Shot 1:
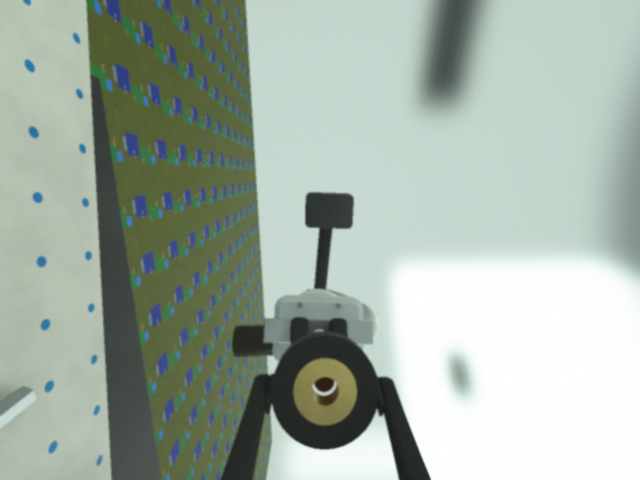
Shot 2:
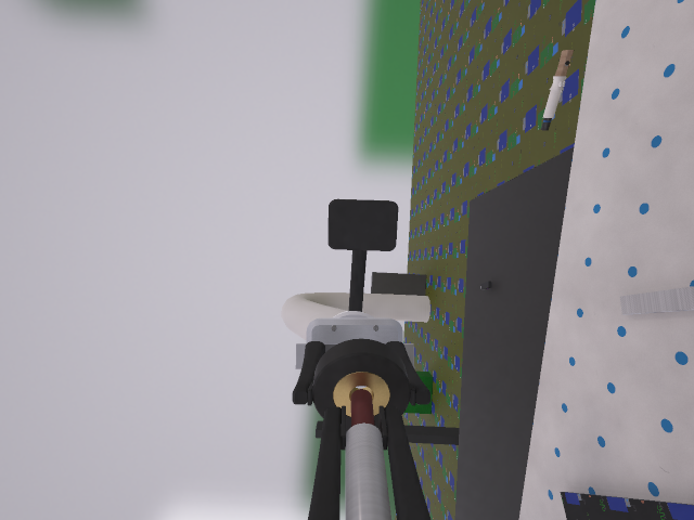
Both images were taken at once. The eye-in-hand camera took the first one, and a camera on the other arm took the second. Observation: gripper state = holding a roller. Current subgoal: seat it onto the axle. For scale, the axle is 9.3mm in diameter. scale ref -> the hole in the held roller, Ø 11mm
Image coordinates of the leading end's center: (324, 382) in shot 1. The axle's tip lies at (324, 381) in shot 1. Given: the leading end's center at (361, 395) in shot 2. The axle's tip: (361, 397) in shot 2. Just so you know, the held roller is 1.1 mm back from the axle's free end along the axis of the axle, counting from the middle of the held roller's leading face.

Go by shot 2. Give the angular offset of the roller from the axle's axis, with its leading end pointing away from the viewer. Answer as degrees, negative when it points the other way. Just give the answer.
0
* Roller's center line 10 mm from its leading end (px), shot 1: (325, 390)
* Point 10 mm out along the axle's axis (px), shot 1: (325, 389)
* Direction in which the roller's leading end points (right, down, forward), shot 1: [-0.02, 0.14, 0.99]
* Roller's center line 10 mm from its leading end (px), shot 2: (360, 380)
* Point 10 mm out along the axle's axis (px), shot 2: (360, 382)
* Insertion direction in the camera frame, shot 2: [0.00, 0.32, -0.95]
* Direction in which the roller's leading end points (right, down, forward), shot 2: [0.00, 0.32, -0.95]
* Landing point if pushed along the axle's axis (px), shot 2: (361, 397)
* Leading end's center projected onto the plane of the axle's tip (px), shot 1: (324, 381)
